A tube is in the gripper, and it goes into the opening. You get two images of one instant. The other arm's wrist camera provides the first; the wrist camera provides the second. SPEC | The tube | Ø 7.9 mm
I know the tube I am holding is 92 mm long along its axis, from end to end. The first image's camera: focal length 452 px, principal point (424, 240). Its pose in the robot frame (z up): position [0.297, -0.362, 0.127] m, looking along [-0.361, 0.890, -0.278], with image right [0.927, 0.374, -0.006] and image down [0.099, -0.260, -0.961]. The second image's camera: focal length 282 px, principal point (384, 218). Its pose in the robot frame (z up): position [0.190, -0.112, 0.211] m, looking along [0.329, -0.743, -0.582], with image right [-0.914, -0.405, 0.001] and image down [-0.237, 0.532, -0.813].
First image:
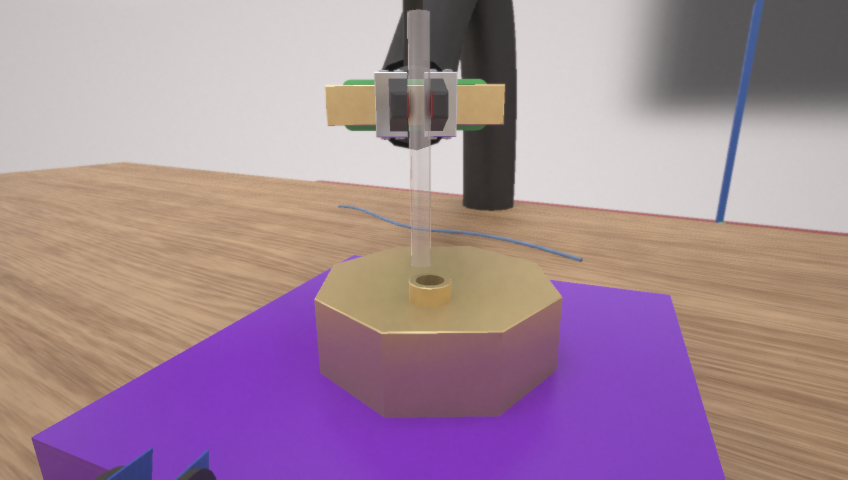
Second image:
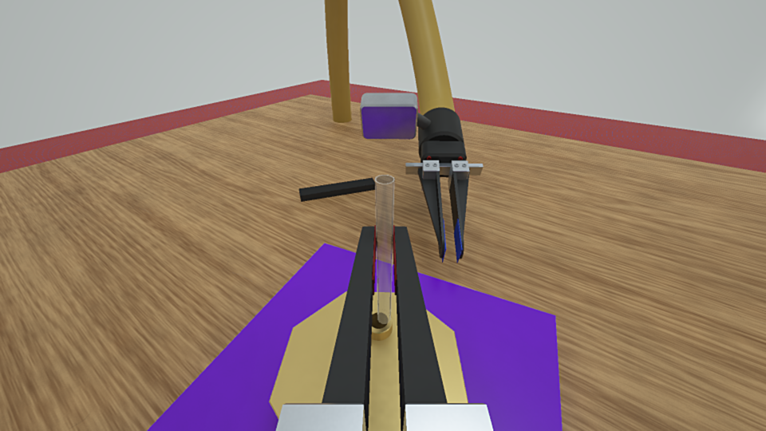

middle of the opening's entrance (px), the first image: (430, 280)
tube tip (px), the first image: (421, 264)
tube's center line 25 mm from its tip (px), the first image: (420, 203)
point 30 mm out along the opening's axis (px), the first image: (429, 206)
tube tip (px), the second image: (384, 318)
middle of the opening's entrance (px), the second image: (378, 320)
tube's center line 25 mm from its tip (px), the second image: (384, 290)
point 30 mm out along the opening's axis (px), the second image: (378, 287)
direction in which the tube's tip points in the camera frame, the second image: [0.00, 0.81, 0.59]
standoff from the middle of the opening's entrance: 6 mm
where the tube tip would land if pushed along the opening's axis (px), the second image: (384, 324)
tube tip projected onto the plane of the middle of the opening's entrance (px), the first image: (421, 278)

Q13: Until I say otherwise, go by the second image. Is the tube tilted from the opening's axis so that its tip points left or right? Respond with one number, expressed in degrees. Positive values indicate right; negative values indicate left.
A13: 0

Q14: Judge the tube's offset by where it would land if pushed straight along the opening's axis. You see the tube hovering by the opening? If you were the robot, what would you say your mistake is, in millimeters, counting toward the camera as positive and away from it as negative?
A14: +3 mm

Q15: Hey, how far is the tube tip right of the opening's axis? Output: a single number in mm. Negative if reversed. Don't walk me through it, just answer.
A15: +3

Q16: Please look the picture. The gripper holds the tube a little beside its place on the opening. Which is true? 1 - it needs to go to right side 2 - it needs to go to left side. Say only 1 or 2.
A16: 2

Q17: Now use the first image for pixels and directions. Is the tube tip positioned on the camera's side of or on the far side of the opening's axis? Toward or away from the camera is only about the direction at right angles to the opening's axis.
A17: far side

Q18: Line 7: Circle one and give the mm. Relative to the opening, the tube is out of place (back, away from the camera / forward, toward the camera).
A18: Back, away from the camera, 2 mm
